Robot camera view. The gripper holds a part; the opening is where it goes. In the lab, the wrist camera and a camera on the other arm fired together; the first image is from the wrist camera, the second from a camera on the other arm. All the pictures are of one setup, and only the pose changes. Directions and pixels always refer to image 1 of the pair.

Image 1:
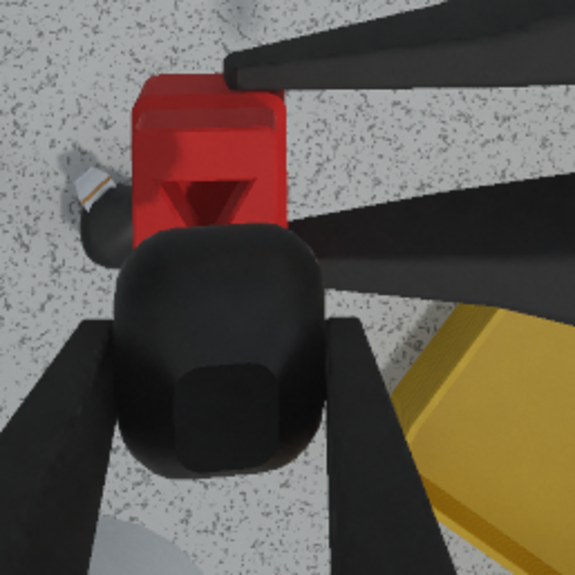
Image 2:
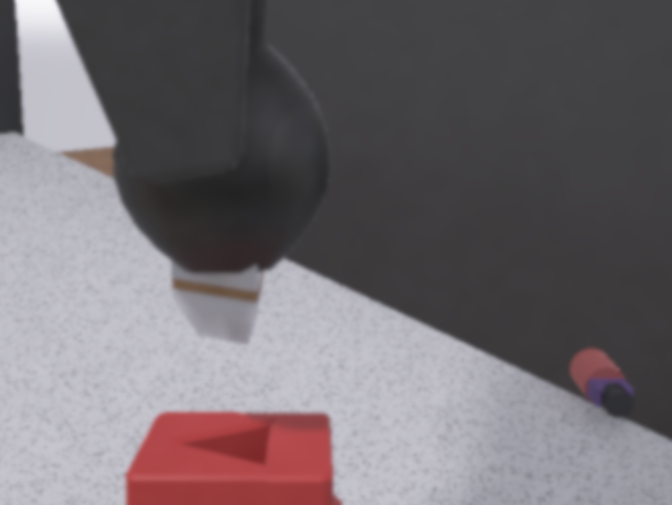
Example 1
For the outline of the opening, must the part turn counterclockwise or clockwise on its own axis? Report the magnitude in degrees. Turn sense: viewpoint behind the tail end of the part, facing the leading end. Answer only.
0 degrees
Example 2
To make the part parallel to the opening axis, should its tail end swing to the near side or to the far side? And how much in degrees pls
0 degrees
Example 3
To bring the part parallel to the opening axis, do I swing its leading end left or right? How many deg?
right, 5 degrees
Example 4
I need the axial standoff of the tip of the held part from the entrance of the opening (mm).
12.1 mm

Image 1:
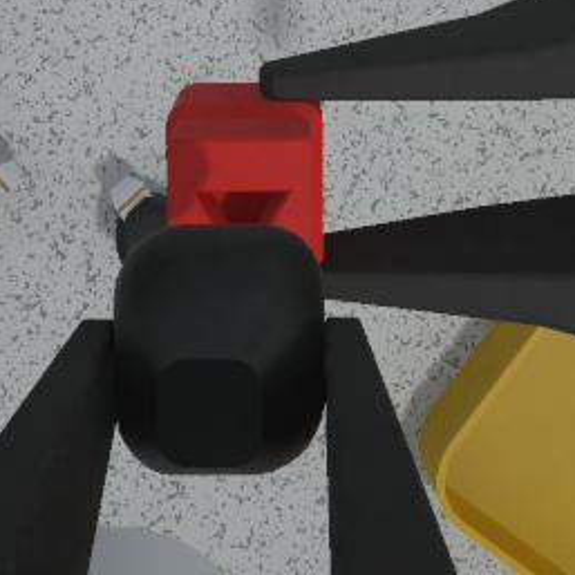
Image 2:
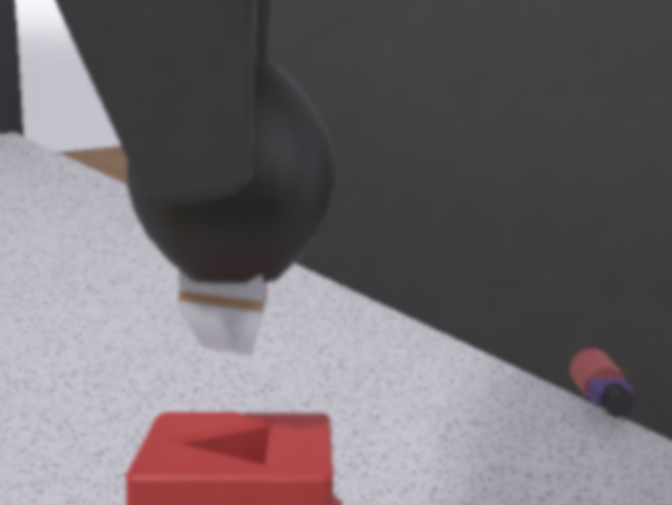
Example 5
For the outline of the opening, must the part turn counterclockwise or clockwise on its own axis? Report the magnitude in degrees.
0 degrees
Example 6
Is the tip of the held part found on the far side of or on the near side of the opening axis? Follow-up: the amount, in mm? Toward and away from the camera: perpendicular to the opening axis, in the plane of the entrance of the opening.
0.0 mm
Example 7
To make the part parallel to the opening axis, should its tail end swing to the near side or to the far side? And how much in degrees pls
0 degrees
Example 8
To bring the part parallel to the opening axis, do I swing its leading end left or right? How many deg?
0 degrees
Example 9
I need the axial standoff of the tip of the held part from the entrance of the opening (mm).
10.2 mm
